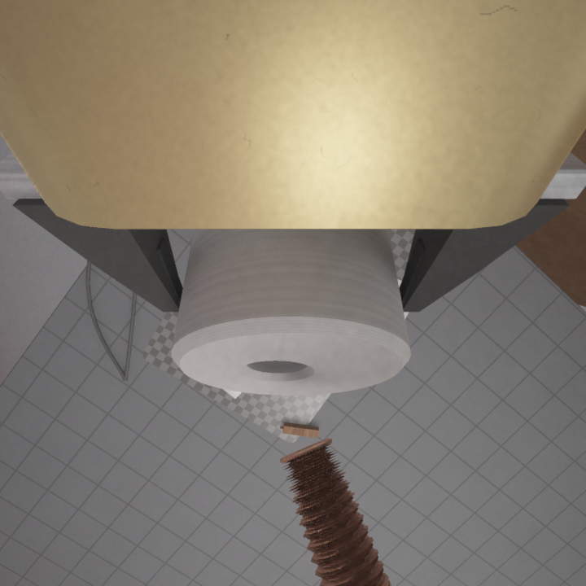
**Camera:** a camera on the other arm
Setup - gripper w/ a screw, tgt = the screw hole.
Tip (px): (305, 448)
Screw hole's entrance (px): (276, 372)
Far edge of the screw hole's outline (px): (278, 379)
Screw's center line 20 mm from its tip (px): (335, 531)
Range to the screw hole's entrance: 9.3 cm
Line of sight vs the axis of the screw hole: 74.7 deg
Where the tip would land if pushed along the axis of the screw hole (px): (304, 379)
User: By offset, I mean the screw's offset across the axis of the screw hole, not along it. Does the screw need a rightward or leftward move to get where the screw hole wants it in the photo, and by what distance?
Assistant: Leftward, 8 mm
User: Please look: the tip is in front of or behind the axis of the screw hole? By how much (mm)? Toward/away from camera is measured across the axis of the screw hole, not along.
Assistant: Behind, 8 mm
